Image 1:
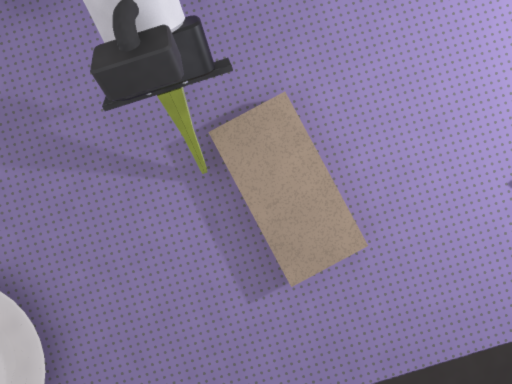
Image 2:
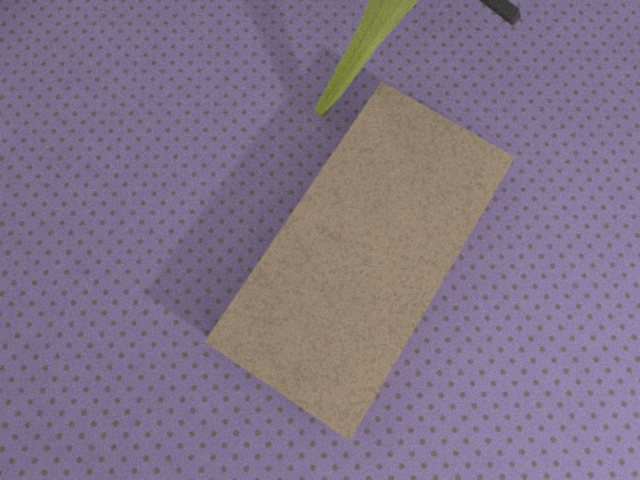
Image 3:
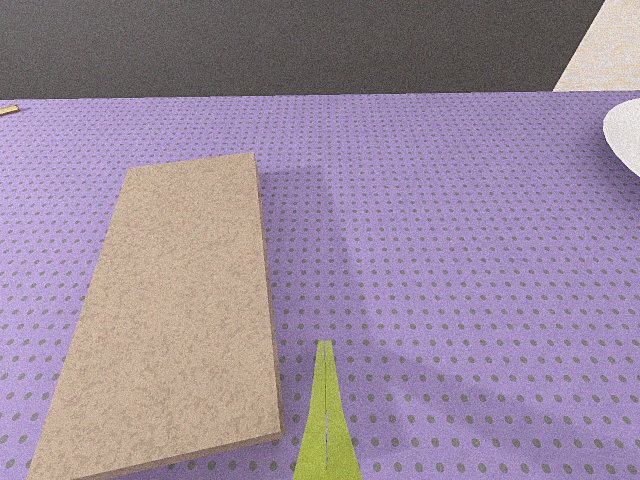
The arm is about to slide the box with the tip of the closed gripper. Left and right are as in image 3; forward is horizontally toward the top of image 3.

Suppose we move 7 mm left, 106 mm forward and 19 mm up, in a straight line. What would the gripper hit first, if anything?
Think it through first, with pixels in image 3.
Path of the gripper's tip: (324, 346) to (313, 181)
Height above the table: 8 mm to 27 mm
Nothing is in the way.
Answer: Nothing
